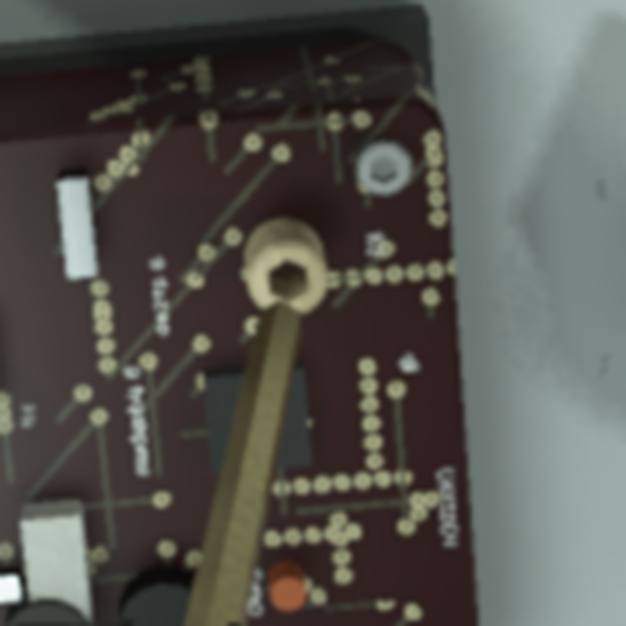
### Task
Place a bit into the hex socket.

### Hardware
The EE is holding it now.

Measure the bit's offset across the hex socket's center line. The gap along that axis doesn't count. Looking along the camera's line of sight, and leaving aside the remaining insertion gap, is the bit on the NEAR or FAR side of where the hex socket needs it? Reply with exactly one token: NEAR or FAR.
NEAR
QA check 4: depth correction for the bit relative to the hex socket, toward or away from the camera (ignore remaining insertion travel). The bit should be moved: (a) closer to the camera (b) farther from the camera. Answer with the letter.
b
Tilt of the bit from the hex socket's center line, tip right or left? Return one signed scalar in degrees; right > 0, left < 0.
10
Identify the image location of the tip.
(280, 320)
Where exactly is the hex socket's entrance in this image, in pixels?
(288, 280)
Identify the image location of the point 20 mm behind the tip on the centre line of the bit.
(252, 451)
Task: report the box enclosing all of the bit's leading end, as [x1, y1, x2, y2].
[260, 299, 301, 340]
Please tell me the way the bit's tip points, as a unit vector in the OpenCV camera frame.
[0.15, -0.18, 0.97]
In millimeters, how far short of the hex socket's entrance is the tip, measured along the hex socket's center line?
11.3 mm
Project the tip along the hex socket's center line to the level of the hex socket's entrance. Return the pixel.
(269, 259)
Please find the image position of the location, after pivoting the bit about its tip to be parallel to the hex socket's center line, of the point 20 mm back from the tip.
(303, 451)
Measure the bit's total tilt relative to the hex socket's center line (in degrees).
10
